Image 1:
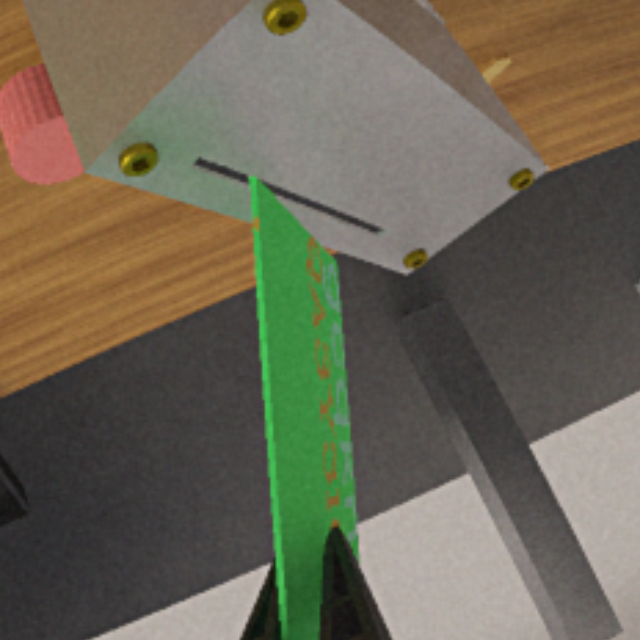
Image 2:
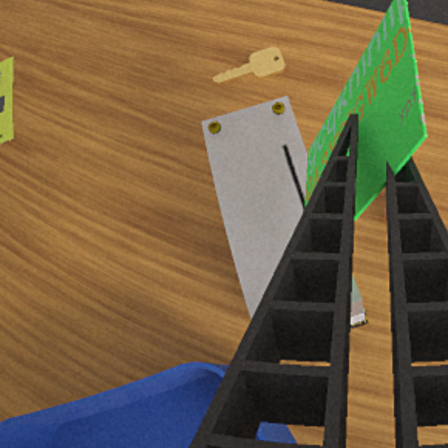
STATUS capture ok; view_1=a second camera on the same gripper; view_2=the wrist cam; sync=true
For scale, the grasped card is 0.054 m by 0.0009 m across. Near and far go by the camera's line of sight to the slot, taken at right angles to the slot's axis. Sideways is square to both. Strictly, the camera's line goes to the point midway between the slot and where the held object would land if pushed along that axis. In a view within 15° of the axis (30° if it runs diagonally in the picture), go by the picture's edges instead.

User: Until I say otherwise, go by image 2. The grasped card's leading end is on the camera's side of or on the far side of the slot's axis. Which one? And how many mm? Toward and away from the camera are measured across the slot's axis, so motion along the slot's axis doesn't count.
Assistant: Camera's side, 5.3 mm
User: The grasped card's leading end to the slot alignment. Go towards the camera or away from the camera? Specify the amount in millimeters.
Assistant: Away, 5.3 mm
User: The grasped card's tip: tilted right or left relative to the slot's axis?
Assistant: Left
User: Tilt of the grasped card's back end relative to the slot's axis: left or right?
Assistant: Right
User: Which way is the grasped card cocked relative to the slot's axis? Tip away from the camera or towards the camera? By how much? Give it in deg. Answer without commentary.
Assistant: Towards, 1 deg
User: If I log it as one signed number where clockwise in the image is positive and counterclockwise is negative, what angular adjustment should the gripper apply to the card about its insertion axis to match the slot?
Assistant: -21°
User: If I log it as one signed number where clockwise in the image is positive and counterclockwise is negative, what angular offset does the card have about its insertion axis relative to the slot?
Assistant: 21°
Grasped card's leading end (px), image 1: [301, 226]
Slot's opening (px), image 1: [302, 202]
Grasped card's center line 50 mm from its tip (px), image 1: [323, 531]
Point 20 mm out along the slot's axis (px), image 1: [351, 294]
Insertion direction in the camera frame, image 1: [-0.41, -0.86, 0.30]
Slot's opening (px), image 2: [303, 203]
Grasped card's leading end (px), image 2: [305, 209]
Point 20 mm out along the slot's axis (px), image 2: [297, 183]
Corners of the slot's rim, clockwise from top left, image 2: [283, 147], [286, 146], [328, 264], [323, 266]
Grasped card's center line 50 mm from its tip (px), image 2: [356, 133]
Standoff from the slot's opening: 6.9 mm
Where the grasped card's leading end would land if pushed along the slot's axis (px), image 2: [307, 215]
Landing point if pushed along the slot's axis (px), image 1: [284, 195]
